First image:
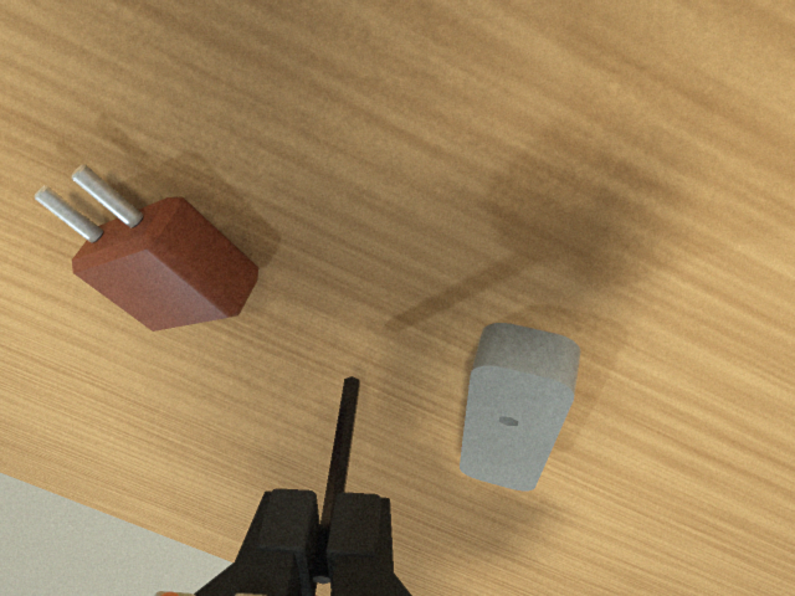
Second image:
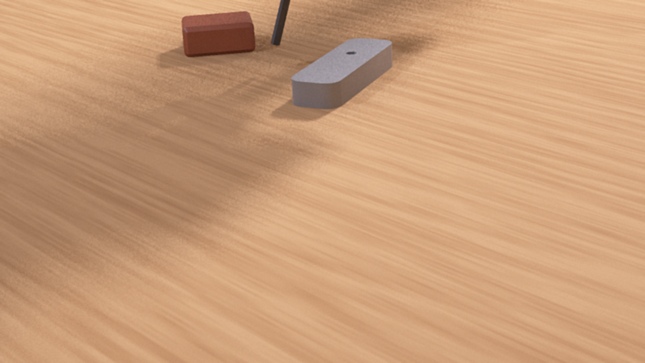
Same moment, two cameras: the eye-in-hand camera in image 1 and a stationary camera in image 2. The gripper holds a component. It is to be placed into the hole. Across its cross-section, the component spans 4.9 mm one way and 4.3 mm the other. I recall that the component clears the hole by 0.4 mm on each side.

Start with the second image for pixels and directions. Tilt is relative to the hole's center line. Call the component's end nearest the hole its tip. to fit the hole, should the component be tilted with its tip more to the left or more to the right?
right
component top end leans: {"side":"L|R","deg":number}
{"side":"R","deg":17}
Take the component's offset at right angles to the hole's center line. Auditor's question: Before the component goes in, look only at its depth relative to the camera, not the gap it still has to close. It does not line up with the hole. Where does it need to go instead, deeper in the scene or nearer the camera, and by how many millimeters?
Nearer the camera, 21.0 mm
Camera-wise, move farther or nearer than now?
Nearer
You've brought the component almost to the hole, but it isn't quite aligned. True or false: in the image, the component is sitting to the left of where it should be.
True
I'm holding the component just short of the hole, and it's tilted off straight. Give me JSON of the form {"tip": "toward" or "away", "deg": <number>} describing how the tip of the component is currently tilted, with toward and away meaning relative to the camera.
{"tip": "toward", "deg": 5}
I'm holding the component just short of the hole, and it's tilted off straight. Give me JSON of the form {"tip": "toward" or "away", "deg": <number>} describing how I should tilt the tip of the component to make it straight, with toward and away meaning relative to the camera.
{"tip": "away", "deg": 5}
